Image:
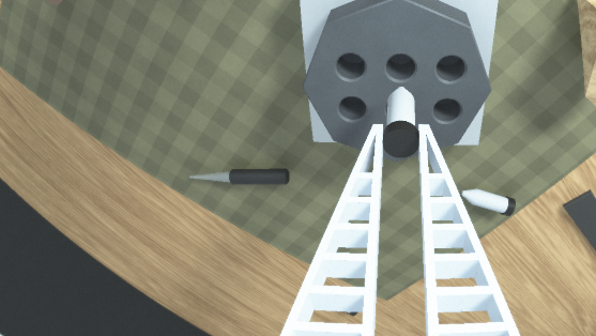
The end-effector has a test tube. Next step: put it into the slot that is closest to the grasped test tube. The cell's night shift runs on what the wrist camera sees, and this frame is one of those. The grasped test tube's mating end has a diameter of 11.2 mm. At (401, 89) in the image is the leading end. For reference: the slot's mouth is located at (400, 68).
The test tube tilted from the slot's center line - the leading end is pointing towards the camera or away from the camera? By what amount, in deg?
0 degrees
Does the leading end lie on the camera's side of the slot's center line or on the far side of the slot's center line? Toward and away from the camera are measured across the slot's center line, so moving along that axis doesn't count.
Far side
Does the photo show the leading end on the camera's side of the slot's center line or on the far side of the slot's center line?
Far side
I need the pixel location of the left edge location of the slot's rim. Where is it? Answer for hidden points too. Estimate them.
(386, 68)
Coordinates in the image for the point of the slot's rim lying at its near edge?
(400, 55)
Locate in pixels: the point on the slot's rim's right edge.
(415, 68)
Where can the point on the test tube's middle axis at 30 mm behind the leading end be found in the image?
(401, 128)
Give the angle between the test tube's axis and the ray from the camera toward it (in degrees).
31 degrees
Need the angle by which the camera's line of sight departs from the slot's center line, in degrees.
28 degrees
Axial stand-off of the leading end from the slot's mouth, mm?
13.5 mm
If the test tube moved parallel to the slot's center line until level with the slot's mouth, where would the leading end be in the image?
(401, 74)
